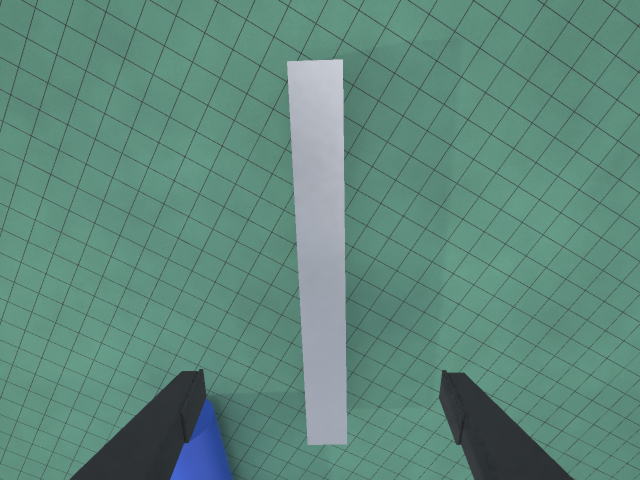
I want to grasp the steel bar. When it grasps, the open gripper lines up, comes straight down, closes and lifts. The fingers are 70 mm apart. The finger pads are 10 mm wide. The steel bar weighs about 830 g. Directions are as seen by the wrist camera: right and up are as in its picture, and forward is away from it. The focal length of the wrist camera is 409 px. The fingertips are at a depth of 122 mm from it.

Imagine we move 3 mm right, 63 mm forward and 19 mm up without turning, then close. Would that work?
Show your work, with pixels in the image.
Open fingertips: (251, 291) and (406, 292)
Their height above the table: 31 mm
Way in: clear.
Between the pads: nothing. They close 4 mm short of it.
Answer: No
